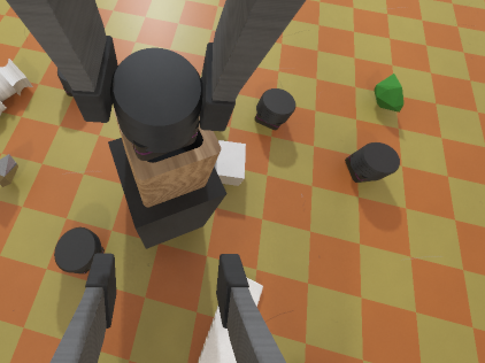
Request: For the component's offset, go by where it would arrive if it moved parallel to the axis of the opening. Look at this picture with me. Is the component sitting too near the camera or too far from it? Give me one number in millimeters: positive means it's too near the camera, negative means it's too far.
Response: +1 mm

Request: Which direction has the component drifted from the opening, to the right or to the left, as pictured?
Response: It has drifted to the left.

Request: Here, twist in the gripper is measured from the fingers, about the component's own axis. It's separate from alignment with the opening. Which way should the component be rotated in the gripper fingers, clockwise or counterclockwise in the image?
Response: Clockwise
